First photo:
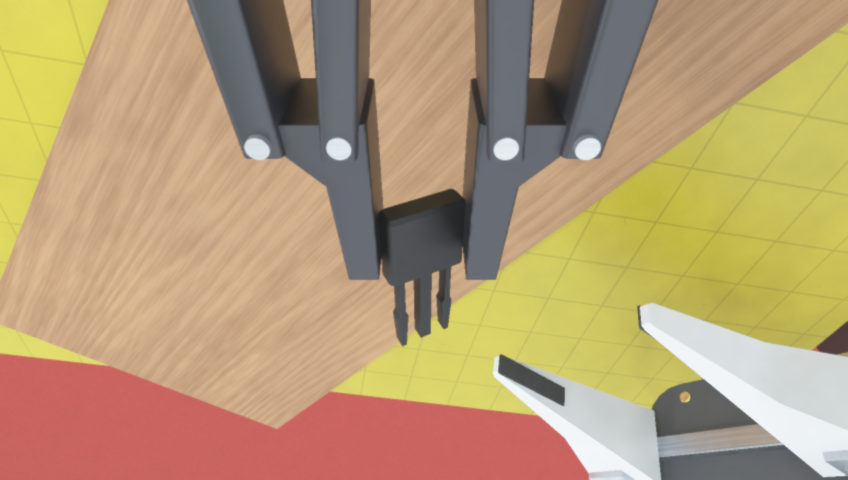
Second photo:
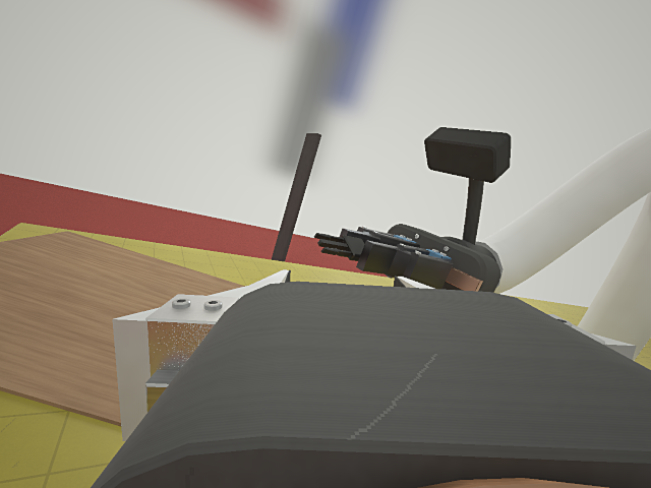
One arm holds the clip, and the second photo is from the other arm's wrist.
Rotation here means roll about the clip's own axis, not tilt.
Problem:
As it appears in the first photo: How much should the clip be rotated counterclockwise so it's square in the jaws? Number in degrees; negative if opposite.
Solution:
-27

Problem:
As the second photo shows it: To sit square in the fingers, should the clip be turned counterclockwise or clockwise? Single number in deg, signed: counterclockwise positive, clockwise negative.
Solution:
27
